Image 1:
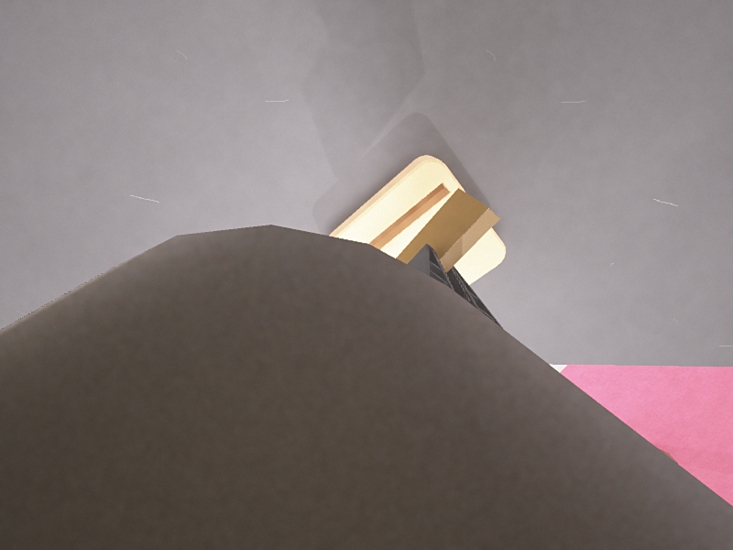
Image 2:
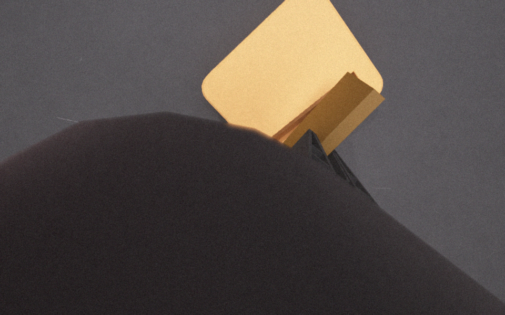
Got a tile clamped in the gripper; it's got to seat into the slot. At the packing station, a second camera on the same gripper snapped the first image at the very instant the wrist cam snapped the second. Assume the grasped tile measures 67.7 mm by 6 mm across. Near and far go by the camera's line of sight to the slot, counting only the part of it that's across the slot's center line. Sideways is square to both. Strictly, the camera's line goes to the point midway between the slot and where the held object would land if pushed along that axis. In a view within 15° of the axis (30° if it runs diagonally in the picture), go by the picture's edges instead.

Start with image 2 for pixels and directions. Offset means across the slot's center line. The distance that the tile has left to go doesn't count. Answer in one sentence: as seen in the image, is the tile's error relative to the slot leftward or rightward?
Its error is leftward.
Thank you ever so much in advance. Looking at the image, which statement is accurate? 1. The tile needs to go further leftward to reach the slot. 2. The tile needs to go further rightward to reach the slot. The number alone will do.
2
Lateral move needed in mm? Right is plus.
5 mm
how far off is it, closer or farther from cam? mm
closer, 4 mm
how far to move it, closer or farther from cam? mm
farther, 4 mm
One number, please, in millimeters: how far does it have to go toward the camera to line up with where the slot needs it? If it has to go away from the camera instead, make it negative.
-4 mm
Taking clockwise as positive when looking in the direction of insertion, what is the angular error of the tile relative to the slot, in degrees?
-10°
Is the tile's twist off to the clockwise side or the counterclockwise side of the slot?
counterclockwise
